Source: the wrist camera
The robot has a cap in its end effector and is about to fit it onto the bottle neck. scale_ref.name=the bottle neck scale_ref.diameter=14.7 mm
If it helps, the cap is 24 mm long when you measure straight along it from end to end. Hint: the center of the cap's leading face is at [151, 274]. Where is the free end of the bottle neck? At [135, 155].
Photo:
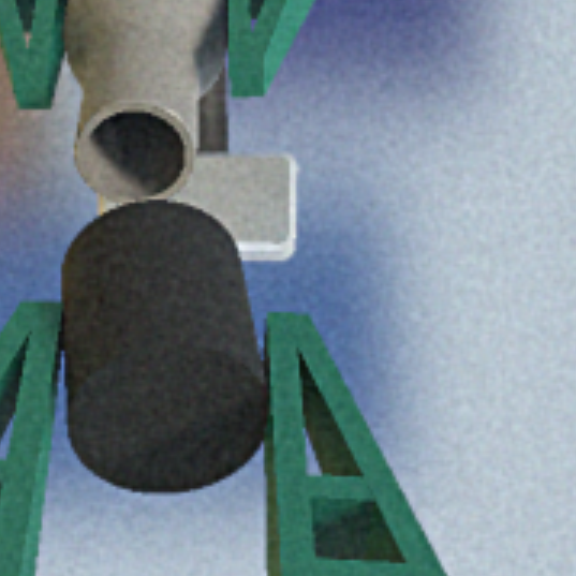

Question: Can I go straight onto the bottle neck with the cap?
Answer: No. Swing the cap's tail end 6° left, pivoting on its leading end. Move the cap 2.9 mm left and 1.6 mm towards the camera. Then guide it straight on.
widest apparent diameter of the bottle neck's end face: 123 px
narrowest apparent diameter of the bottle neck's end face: 107 px
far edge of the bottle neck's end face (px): [131, 207]
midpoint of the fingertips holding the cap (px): [163, 326]
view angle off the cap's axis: 37°
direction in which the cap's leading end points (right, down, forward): [-0.05, -0.68, 0.73]
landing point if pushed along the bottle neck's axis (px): [158, 168]
